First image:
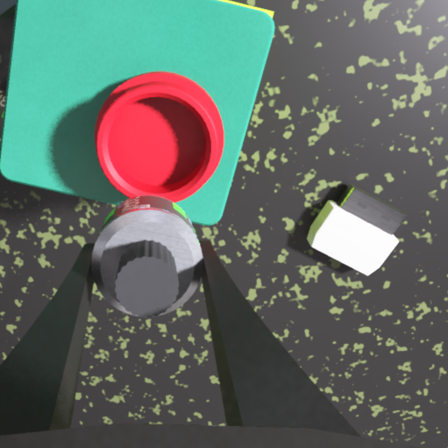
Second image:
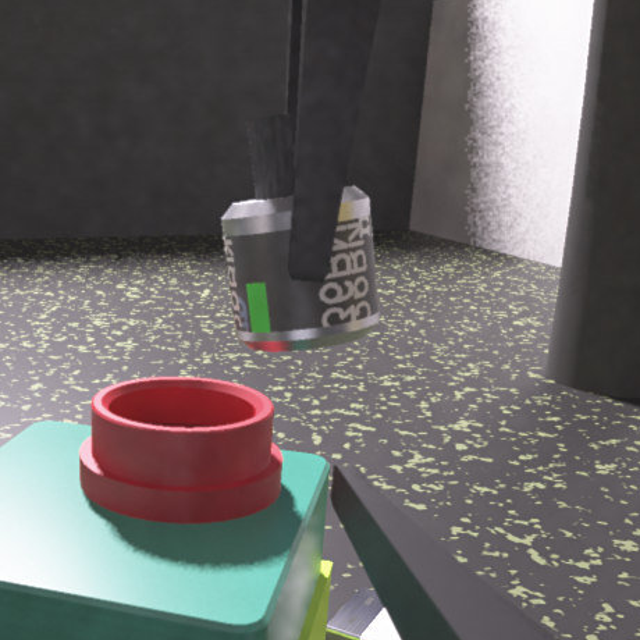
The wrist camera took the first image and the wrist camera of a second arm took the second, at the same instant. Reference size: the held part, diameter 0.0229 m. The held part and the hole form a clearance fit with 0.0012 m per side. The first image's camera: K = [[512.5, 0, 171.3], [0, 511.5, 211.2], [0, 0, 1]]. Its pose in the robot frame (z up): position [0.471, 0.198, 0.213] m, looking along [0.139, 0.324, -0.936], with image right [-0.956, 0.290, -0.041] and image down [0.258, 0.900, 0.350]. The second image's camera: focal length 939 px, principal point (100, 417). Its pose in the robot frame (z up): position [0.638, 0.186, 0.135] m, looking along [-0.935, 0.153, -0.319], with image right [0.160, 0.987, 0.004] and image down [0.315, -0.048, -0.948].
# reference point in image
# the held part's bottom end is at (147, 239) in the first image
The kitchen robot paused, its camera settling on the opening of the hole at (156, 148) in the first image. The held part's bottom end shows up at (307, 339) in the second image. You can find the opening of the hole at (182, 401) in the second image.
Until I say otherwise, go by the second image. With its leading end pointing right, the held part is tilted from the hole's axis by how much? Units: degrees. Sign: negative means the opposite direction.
10

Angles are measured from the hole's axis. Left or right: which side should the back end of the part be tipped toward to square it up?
Right

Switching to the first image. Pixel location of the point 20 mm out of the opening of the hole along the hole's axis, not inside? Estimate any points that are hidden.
(150, 169)

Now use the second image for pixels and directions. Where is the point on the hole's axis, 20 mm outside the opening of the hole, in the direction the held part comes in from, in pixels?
(185, 285)

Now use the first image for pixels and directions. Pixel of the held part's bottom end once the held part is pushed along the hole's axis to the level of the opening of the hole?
(151, 221)

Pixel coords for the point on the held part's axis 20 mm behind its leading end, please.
(147, 262)

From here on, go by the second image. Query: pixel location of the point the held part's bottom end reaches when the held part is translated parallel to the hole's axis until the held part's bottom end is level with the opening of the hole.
(302, 409)

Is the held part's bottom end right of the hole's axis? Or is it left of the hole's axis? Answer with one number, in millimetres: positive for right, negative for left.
20.1

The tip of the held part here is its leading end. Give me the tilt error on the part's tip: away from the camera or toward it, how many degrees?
Toward the camera, 5°

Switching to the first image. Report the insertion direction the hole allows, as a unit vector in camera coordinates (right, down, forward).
[0.04, -0.35, 0.94]

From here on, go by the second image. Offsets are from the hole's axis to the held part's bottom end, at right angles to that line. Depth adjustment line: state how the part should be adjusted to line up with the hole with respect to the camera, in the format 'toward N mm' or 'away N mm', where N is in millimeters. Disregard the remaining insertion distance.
away 1.1 mm

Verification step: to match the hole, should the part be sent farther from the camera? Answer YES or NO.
YES

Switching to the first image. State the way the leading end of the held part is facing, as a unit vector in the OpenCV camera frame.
[-0.04, -0.19, 0.98]

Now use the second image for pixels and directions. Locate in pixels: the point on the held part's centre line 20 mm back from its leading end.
(294, 215)

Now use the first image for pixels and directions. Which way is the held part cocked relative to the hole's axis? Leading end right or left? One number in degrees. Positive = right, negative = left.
-2

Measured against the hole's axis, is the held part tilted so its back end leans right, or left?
Right
